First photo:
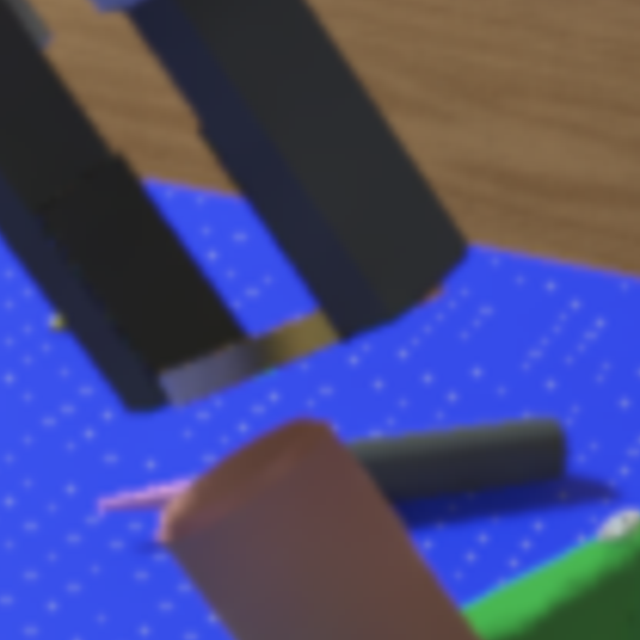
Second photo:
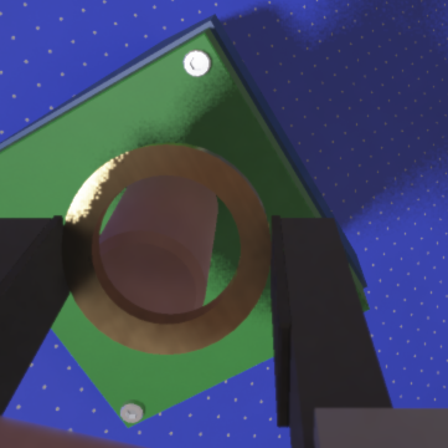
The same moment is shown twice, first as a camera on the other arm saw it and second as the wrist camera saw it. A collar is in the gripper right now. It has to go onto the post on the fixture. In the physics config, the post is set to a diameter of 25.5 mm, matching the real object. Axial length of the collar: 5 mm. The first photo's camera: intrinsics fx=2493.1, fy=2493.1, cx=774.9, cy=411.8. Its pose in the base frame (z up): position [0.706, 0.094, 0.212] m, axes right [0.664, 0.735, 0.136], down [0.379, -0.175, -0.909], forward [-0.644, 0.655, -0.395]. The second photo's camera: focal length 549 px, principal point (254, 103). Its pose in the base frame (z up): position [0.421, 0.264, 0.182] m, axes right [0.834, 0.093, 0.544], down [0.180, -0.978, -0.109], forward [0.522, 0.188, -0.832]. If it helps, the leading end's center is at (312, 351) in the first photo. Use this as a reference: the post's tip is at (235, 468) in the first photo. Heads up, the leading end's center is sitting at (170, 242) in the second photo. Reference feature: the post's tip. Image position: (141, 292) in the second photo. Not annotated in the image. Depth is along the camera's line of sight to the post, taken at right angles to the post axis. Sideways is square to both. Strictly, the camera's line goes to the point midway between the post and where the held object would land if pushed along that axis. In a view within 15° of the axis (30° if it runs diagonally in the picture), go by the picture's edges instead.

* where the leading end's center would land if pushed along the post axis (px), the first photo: (341, 391)
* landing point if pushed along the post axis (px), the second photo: (175, 226)
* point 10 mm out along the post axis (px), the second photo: (130, 325)
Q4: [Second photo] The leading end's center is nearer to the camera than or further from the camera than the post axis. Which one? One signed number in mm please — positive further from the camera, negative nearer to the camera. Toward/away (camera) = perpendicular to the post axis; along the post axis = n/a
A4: -15.9
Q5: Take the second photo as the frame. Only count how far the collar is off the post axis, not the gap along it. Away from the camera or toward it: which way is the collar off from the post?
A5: toward
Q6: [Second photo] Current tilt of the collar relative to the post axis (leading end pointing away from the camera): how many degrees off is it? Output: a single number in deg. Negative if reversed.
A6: 13
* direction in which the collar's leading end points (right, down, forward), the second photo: [0.00, -0.01, 1.00]
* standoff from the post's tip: 6.3 mm
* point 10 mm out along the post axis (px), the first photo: (188, 402)
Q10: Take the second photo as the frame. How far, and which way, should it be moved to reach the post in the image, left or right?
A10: 2.3 mm left
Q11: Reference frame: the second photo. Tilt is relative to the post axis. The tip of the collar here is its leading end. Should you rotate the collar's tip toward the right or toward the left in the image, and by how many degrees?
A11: Toward the left, 5°
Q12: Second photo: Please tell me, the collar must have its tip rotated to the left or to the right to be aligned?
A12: To the left.
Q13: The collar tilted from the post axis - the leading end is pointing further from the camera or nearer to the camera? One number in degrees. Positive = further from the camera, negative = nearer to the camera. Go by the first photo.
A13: -8
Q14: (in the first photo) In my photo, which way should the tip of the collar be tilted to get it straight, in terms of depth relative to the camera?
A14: Away from the camera
